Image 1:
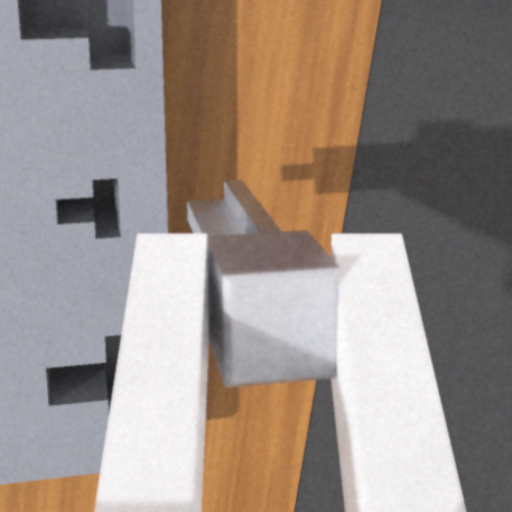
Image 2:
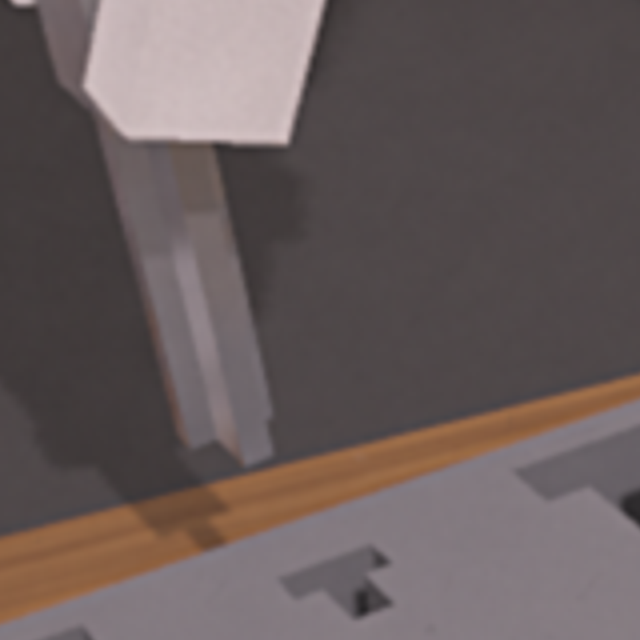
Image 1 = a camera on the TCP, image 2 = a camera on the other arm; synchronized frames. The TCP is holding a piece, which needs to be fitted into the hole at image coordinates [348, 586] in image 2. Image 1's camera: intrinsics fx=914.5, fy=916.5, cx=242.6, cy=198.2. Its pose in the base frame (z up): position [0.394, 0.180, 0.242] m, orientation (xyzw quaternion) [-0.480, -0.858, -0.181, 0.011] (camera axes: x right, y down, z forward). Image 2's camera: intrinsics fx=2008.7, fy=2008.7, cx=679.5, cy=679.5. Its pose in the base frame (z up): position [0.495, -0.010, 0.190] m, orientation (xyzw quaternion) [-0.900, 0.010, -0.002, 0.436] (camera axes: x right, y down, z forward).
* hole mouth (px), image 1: (88, 210)
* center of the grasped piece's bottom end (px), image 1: (215, 208)
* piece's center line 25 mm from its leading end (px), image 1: (231, 236)
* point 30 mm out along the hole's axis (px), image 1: (92, 253)
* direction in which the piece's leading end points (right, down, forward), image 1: [-0.17, -0.23, 0.96]
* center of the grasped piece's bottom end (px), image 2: (239, 440)
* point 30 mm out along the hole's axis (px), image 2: (324, 401)
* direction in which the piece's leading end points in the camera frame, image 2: [0.05, 0.74, 0.67]
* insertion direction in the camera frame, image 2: [0.01, 0.79, 0.62]
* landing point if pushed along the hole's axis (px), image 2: (248, 494)
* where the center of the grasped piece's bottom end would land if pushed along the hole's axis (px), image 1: (208, 196)

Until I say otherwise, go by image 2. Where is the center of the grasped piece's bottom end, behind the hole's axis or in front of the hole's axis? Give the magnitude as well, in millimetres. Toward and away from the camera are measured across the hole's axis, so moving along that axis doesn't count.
behind, 27.4 mm

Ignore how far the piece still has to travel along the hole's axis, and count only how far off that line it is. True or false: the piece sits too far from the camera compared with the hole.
True

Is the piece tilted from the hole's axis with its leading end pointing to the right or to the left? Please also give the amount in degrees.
right, 3°

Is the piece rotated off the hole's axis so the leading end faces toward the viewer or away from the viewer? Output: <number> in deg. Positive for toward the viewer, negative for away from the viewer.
-3

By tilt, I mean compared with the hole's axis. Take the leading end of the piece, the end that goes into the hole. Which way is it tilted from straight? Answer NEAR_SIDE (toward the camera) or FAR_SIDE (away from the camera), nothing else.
FAR_SIDE

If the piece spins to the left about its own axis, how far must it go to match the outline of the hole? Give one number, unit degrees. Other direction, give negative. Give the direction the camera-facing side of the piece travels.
0

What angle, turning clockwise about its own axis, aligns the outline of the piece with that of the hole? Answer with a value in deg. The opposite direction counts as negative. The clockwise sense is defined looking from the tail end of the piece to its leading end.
0

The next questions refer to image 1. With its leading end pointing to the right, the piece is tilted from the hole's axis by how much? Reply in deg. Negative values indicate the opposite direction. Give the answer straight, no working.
0

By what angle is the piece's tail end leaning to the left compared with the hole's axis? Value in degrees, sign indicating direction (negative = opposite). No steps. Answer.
0
